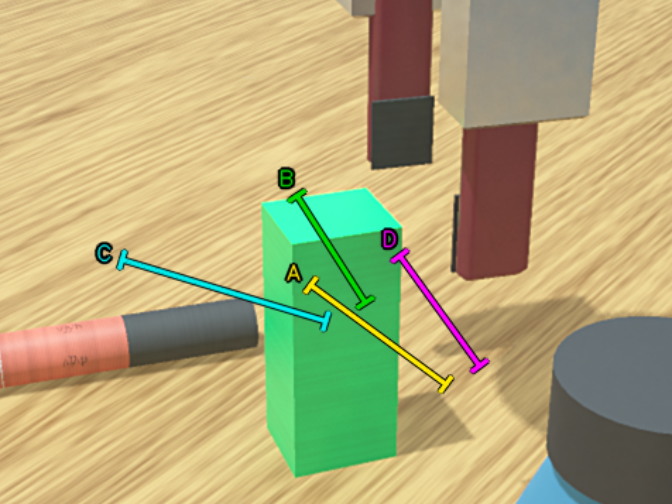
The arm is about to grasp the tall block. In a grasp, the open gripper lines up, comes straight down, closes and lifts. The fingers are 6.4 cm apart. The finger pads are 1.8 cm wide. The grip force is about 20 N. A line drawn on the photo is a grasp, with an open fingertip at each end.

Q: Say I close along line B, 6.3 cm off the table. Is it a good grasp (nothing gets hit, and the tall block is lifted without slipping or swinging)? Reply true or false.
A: true
